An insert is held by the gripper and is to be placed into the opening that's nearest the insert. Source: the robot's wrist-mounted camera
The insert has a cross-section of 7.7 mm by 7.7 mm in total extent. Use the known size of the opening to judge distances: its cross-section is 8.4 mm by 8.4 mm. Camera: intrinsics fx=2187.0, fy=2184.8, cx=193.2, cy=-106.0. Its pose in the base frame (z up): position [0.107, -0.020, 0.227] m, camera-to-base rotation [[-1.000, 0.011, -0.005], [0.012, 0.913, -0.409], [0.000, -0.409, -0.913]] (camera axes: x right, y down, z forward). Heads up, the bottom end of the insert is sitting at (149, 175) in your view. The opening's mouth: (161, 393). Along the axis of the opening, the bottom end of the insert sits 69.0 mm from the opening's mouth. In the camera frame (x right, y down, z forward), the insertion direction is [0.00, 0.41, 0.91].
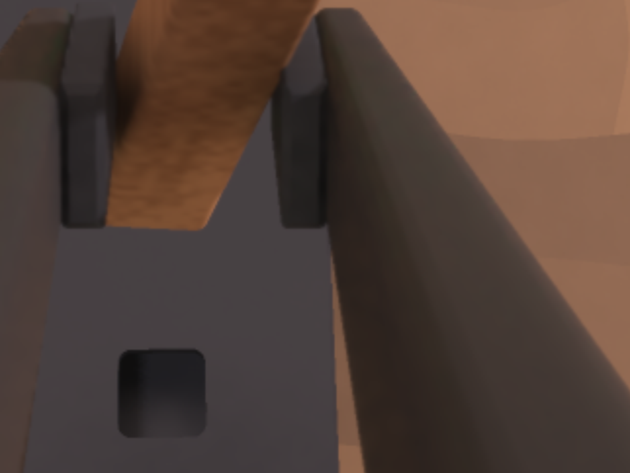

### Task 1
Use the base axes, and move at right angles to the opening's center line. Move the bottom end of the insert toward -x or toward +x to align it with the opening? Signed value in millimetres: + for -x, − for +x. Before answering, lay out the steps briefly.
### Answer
Move to the right ≈ -0.1 mm, along [-1.00, 0.01, 0.00]
Move toward the bottom of the picture ≈ 0.7 mm, along [0.01, 1.00, 0.00]
x: -0.1 × -1.0 + 0.7 × 0.01 = 0.1 mm
Final answer: -0.1
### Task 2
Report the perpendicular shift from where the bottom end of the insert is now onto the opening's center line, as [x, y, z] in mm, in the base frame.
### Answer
[0.1, 0.7, 0.0]
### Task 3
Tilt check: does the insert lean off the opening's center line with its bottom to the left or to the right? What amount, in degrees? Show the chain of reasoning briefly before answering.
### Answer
Bottom at (149, 175)
20 mm back along its center line: (200, 54)
If it were straight, that would be at (143, 76)
The difference has a component of 57.0 px to the right
At about 17.03 px/mm, that's 57.0 / 17.03 = 3.3 mm
Its top leans asin(3.3 / 20) = 9° that way, so its bottom points to the left
Final answer: 9 deg left
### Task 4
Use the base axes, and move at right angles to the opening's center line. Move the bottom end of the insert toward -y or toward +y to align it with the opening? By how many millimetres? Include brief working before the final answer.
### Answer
Move to the right ≈ -0.1 mm, along [-1.00, 0.01, 0.00]
Move toward the bottom of the picture ≈ 0.7 mm, along [0.01, 1.00, 0.00]
y: -0.1 × 0.01 + 0.7 × 1.0 = 0.7 mm
Final answer: 0.7 mm +y
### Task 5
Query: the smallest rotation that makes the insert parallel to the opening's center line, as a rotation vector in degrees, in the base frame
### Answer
[-4, 10, 0]
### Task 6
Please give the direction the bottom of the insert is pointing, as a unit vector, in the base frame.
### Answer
[0.17, 0.07, -0.98]
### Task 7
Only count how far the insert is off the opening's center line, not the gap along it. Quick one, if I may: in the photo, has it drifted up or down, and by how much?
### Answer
Up, 0.7 mm
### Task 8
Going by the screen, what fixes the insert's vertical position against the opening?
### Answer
Bring it lower
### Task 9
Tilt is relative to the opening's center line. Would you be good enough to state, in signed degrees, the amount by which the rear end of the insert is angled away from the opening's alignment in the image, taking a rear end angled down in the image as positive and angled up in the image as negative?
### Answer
-4°
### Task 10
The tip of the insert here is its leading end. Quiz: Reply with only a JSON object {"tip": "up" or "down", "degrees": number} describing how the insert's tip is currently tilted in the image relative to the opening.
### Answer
{"tip": "down", "degrees": 4}
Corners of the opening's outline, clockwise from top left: (117, 349), (205, 348), (206, 437), (117, 438)
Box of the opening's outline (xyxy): [117, 348, 206, 438]
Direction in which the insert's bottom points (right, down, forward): [-0.17, 0.47, 0.87]
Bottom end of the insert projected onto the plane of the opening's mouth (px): (162, 385)
